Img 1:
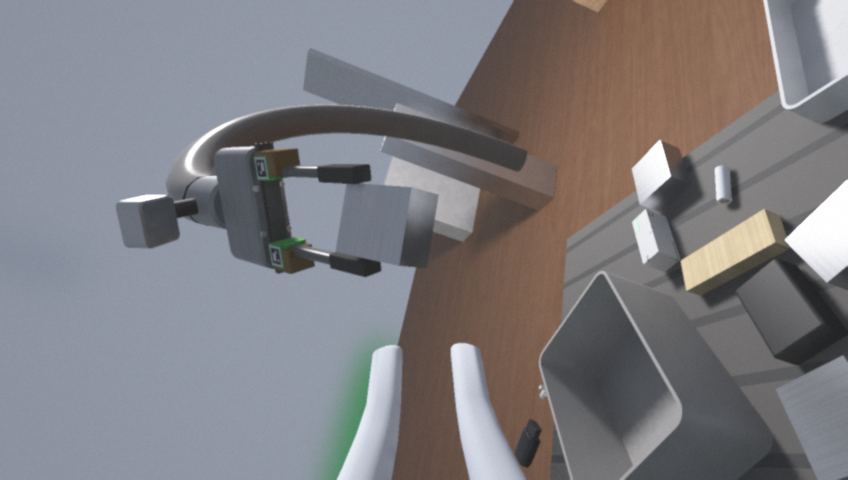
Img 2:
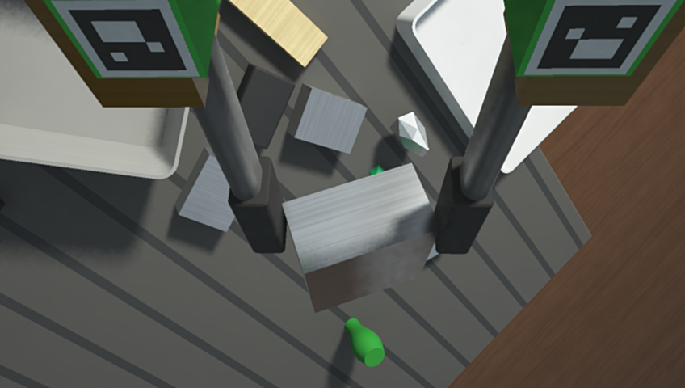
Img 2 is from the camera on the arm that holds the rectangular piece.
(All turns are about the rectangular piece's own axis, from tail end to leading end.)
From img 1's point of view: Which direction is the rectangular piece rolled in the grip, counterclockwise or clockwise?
Clockwise
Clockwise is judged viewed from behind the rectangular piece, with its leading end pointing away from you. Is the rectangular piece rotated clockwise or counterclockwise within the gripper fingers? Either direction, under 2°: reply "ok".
Counterclockwise
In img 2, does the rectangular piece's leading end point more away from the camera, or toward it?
Away
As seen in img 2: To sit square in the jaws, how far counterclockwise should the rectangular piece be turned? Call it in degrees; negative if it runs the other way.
-20
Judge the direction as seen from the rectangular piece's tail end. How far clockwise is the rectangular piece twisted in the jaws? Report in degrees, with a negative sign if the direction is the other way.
-20
